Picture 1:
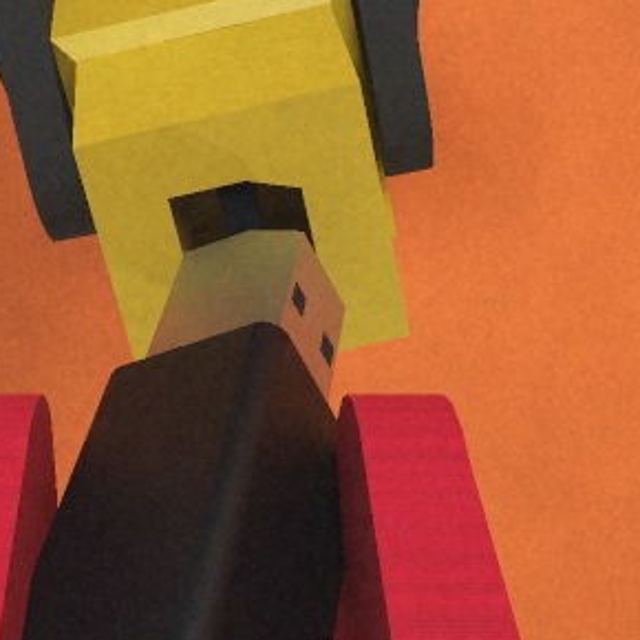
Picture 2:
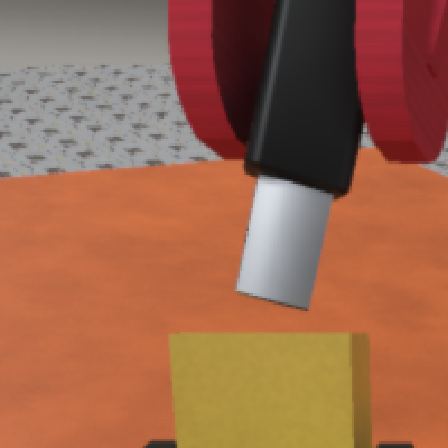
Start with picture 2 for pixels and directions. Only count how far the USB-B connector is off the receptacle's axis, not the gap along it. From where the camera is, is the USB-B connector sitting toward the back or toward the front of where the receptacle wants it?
back

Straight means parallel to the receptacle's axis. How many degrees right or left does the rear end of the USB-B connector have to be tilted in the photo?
14.2° left.

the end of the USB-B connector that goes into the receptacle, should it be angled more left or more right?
right

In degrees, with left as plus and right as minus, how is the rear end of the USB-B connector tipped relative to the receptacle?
-14.2°
